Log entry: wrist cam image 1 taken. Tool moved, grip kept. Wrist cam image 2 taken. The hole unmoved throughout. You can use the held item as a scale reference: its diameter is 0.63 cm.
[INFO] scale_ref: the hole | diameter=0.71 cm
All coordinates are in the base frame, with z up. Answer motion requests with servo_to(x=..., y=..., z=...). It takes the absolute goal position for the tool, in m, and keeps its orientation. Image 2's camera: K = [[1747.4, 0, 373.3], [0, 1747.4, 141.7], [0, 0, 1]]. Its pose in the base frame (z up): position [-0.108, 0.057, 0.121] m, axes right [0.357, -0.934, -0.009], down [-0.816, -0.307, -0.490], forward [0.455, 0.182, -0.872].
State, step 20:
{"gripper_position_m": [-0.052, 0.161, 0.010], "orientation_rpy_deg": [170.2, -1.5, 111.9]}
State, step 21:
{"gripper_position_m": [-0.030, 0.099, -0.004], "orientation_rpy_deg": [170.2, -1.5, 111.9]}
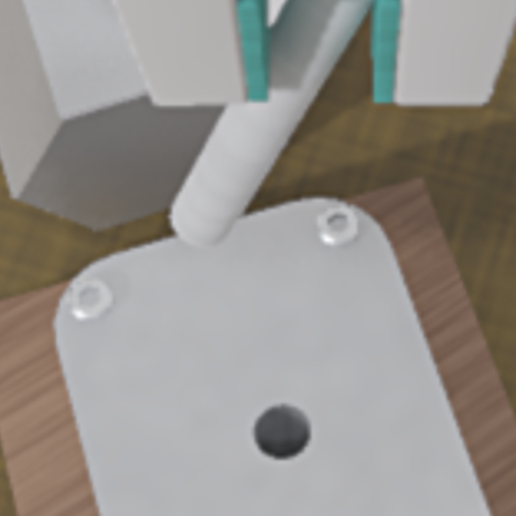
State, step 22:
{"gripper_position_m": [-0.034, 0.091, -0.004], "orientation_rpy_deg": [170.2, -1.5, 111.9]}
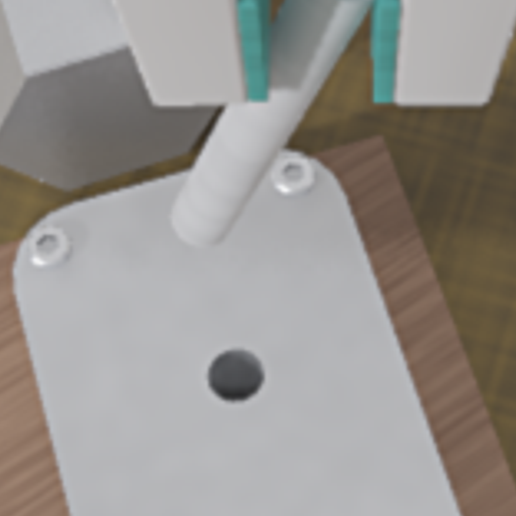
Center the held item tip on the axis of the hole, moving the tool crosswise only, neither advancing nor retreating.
servo_to(x=-0.033, y=0.091, z=-0.004)

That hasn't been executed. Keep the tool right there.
servo_to(x=-0.034, y=0.091, z=-0.004)

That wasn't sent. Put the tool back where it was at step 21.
servo_to(x=-0.030, y=0.099, z=-0.004)
